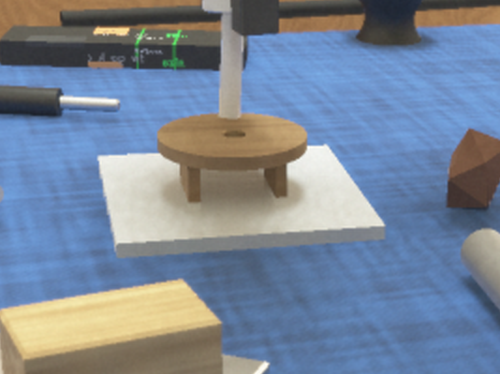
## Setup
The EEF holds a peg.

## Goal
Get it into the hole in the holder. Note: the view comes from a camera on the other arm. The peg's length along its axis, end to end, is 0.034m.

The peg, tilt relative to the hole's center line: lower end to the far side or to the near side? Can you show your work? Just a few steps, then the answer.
If it were straight, the peg would be seen about 73° from end-on
It's seen about 82° from end-on
Its rear end leans 82 - 73 = 9° to the far side, so its lower end points to the near side
So: near side
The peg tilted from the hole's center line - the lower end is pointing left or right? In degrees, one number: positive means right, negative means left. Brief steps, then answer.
Lower end at (229, 116)
20 mm back along its center line: (232, 38)
If it were straight, that would be at (228, 39)
The difference has a component of 4.3 px right
At about 4.03 px/mm, that's 4.3 / 4.03 = 1.1 mm
Its rear end leans asin(1.1 / 20) = 3° that way, so its lower end points left
So: -3
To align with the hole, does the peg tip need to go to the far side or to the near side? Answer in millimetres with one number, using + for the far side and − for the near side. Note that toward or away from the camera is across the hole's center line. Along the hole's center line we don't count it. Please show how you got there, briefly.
Lower end at (229, 116), hole at (234, 133)
Gap along the axis ≈ 1.7 mm
Pushed straight in, it lands at (229, 123)
Its miss has a component of 10.5 px to the far side
Scale that way ≈ 1.18 px/mm
Offset = 10.5 / 1.18 = 8.9 mm
So: -8.9
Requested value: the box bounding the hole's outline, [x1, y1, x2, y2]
[222, 130, 246, 137]
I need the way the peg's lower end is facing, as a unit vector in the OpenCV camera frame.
[-0.08, 0.97, 0.24]
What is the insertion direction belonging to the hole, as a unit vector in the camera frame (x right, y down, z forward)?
[-0.05, 0.92, 0.39]
